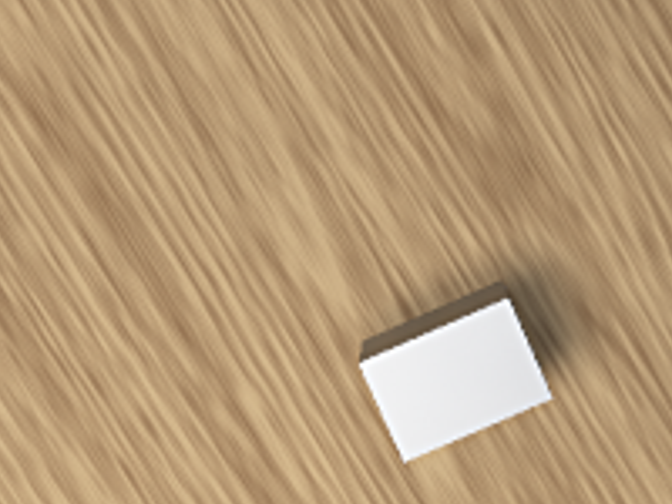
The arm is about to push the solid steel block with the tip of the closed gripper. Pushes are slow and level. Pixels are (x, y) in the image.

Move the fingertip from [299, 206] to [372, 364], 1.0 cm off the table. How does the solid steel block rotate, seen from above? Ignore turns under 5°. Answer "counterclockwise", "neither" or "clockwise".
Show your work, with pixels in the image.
In the image, it goes mostly down.
The center of mass is at [454, 368].
The push's line passes left of the center of mass.
Pushing down, left of the center of mass, turns it counterclockwise.
Answer: counterclockwise
